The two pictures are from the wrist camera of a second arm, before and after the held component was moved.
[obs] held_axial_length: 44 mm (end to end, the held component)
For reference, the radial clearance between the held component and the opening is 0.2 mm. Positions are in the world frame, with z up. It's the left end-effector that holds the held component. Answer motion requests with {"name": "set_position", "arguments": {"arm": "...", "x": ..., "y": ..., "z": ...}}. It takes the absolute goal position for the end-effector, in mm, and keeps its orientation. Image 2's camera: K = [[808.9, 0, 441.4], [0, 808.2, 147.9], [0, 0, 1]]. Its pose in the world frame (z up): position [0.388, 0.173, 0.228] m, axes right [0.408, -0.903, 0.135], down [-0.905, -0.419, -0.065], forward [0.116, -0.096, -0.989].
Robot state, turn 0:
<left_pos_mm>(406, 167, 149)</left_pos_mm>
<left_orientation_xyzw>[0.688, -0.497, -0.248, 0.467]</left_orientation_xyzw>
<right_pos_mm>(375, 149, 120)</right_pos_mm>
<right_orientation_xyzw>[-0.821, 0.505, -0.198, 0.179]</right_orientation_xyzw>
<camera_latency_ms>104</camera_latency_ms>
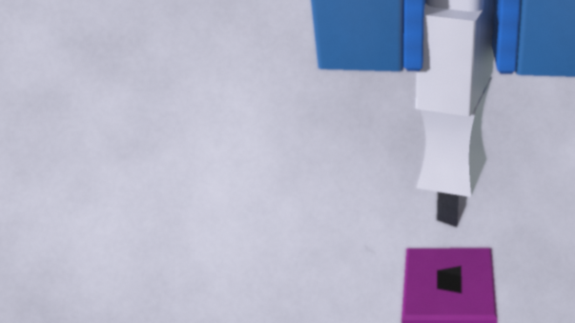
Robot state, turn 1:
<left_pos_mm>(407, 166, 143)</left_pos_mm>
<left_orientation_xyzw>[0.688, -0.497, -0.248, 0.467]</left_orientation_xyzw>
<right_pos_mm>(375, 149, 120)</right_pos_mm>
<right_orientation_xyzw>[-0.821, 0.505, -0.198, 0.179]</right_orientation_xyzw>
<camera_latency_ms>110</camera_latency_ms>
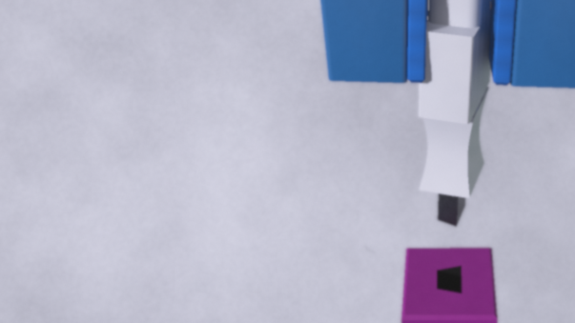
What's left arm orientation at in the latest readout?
[0.688, -0.497, -0.248, 0.467]
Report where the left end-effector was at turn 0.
(406, 167, 149)
